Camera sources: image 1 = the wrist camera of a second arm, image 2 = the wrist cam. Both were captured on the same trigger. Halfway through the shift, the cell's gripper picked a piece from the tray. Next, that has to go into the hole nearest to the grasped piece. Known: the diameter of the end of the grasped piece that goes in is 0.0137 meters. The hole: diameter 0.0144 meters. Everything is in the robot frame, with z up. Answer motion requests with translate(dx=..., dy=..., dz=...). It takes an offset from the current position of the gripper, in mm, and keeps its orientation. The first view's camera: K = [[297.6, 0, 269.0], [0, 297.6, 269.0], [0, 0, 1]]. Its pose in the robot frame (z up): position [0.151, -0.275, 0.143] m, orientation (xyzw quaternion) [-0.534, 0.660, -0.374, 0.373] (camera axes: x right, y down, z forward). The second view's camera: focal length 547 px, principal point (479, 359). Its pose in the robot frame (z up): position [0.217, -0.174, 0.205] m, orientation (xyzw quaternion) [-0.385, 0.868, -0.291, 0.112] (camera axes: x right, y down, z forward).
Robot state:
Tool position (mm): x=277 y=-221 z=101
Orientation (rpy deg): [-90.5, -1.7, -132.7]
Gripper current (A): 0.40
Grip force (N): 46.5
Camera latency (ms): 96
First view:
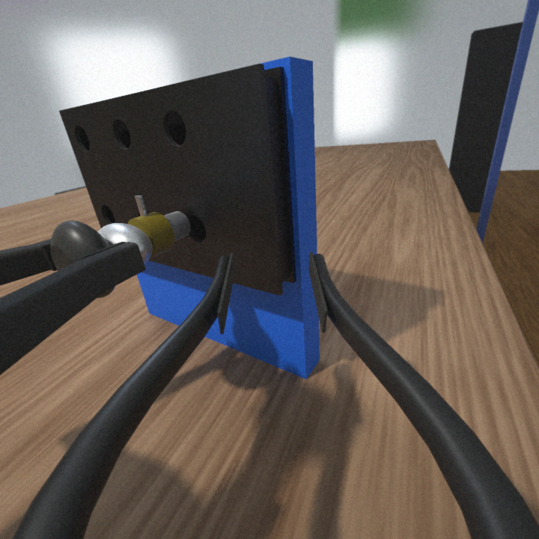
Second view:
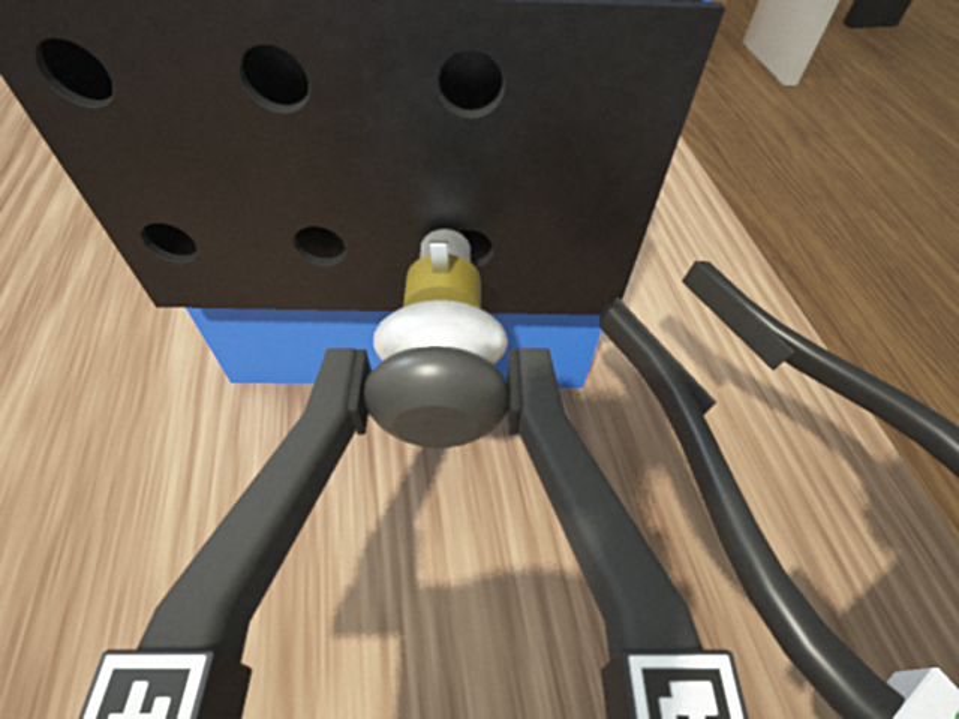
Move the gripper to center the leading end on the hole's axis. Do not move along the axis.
translate(dx=-4, dy=-5, dz=-3)
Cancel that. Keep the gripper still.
translate(dx=0, dy=0, dz=0)
